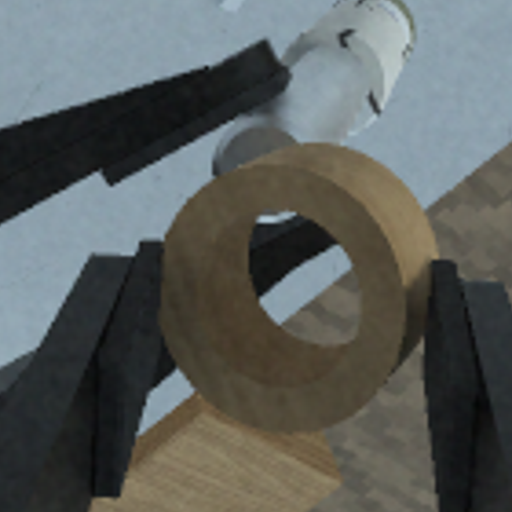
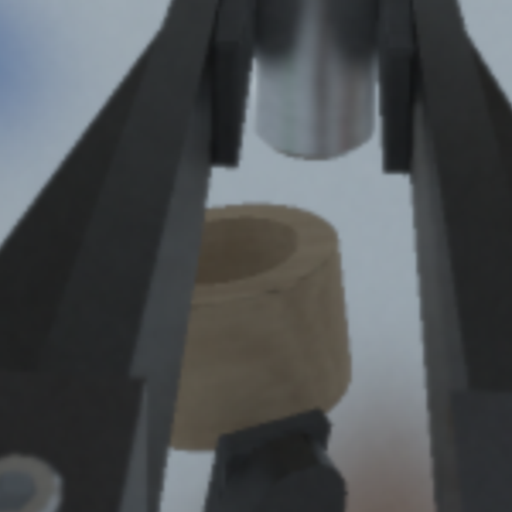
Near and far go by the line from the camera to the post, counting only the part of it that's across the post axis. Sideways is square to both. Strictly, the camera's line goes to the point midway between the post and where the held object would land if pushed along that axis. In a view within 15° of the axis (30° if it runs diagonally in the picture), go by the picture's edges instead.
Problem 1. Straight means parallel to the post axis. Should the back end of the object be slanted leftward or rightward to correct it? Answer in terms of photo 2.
It should be slanted leftward.

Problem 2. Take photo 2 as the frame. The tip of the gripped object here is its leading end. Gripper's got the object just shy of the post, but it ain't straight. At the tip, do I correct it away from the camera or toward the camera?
Toward

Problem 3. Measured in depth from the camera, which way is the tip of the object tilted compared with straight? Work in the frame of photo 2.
Away from the camera

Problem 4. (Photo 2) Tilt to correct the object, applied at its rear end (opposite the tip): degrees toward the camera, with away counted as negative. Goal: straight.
-9°

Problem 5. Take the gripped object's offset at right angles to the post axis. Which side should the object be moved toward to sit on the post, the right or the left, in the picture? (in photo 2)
right

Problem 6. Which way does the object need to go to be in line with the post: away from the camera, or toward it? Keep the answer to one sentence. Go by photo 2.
It needs to go toward the camera.

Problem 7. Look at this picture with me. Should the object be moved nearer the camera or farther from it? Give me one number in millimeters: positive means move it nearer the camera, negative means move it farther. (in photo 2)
+5 mm

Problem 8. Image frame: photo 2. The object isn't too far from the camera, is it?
Yes, it is.
